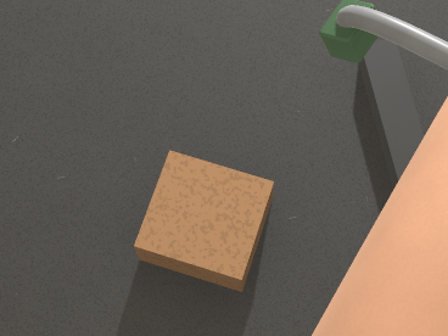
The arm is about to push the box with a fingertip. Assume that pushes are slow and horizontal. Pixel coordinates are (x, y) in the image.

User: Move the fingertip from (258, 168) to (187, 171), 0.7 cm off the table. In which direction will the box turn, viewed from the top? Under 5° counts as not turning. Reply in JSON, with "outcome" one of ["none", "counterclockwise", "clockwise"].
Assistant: {"outcome": "counterclockwise"}
